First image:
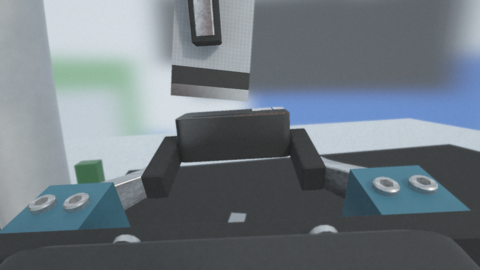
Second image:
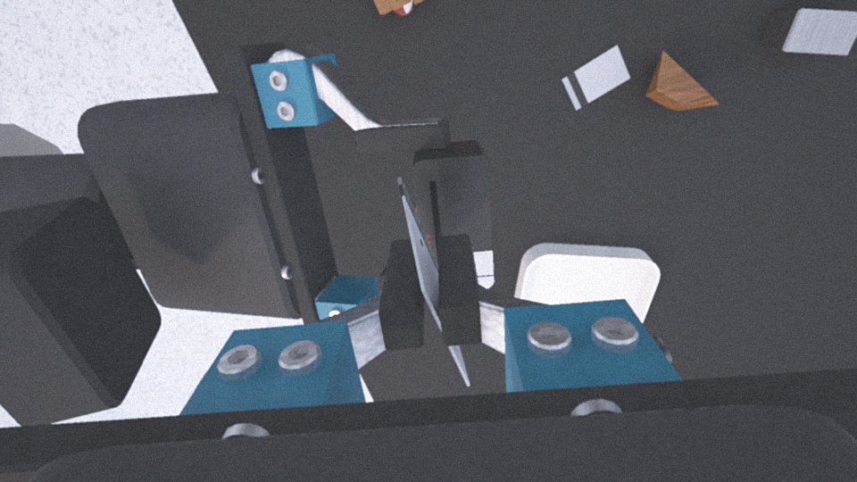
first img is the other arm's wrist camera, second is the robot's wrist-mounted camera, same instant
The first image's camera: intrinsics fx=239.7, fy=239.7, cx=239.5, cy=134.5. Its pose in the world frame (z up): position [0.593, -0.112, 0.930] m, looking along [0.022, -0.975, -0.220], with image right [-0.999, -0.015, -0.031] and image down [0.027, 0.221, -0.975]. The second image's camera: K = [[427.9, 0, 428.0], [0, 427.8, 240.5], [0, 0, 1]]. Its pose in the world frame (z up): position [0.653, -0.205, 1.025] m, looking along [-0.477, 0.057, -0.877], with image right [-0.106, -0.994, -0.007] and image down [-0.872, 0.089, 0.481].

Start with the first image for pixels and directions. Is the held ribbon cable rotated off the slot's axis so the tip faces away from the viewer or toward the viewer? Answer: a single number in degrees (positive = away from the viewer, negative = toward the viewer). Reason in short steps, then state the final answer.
If it were straight, the held ribbon cable would be seen about 87° from end-on
It's seen about 94° from end-on
Its back end leans 94 - 87 = 7° away from the viewer, so its tip points toward the viewer
=> -7
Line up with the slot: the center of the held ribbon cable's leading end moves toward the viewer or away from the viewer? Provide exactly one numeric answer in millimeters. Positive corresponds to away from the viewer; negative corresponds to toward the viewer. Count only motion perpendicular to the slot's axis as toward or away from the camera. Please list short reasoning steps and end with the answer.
The first image: tip at [210, 98], slot at [229, 114]
The second image: tip at [417, 220], slot at [437, 227]
Let g be the gap along the axis, d the offset away from the first image's camera, and s the offset to the right in the first image
s ≈ -6.2 mm
In the first image it looks 6.1 mm out along the axis: 0.99 g + 0.13 d = 6.1
In the second image it looks -5.2 mm across the axis (right is positive): 0.98 d + 0.18 s = -5.2
Solving: g = 6.7 mm, d = -4.2 mm
=> 4.2
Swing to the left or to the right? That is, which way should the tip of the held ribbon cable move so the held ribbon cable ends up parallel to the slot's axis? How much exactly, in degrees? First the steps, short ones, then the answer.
Tip at [210, 98]
10 mm back along its center line: [212, 69]
If it were straight, that would be at [207, 68]
The difference has a component of 4.1 px to the right
At about 2.94 px/mm, that's 4.1 / 2.94 = 1.4 mm
Its back end leans asin(1.4 / 10) = 8° that way, so its tip points to the left
=> 8 degrees right
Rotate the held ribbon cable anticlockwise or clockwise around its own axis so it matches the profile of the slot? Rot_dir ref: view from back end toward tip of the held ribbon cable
clockwise
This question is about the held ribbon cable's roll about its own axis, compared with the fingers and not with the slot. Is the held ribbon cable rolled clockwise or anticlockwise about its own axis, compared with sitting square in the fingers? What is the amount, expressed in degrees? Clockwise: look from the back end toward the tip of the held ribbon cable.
13 degrees anticlockwise
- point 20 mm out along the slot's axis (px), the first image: [225, 58]
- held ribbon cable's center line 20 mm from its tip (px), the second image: [428, 265]
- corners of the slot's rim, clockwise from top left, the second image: [429, 182], [435, 181], [444, 269], [439, 269]
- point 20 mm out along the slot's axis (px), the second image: [438, 263]
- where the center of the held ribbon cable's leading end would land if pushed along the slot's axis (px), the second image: [418, 210]
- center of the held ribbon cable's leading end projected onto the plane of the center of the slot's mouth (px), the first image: [212, 117]
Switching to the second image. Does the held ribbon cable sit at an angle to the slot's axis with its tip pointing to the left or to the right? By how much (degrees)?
9 degrees left
